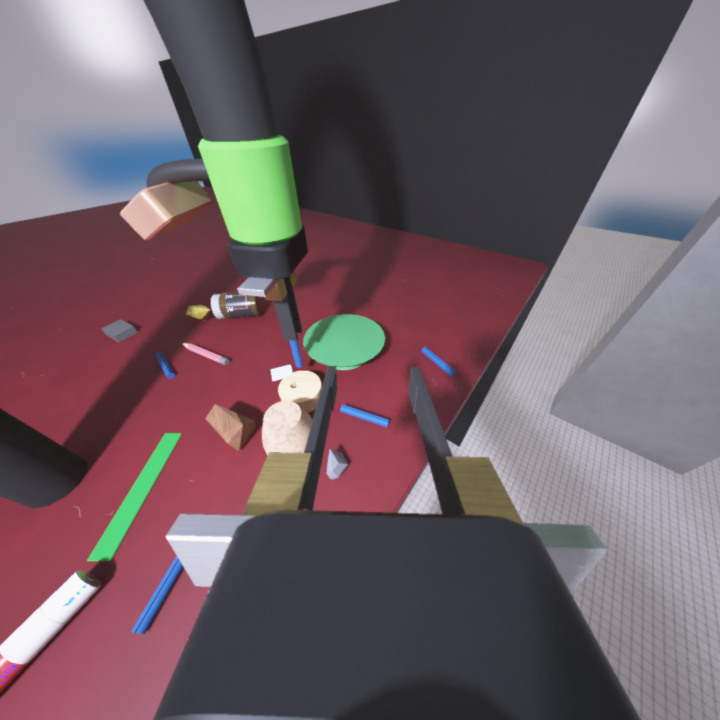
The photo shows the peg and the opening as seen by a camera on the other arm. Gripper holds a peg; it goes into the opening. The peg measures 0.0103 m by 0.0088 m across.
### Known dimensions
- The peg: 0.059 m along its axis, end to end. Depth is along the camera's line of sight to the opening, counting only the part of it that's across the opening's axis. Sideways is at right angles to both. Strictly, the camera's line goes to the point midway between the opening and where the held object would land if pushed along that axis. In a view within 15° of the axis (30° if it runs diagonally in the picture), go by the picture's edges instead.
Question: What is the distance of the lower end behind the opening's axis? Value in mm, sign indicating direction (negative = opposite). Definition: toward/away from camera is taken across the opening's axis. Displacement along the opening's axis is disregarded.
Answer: 31
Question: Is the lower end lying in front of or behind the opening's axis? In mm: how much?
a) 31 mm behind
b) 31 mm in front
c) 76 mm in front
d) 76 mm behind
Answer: a
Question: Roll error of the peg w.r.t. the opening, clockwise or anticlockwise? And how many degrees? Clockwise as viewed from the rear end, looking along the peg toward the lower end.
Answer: Can't tell exactly from this view: probably between 11° clockwise and 27° anticlockwise. A closer look or another angle would help.
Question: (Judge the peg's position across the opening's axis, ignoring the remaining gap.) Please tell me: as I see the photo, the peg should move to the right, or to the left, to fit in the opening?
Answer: To the left
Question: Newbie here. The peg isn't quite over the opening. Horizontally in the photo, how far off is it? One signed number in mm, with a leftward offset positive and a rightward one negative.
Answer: -13 mm
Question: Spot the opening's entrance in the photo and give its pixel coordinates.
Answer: (293, 385)
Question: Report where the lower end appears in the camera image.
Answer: (299, 365)
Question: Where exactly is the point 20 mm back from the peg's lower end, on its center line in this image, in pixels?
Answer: (296, 353)
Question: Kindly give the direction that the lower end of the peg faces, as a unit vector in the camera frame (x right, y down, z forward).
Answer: [0.03, 0.74, 0.67]
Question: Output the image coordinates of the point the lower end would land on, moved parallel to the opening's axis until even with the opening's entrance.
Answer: (299, 366)
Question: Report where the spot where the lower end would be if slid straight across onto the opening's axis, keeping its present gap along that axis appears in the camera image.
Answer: (293, 384)
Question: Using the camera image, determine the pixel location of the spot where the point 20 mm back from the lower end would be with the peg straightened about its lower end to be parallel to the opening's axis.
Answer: (296, 353)
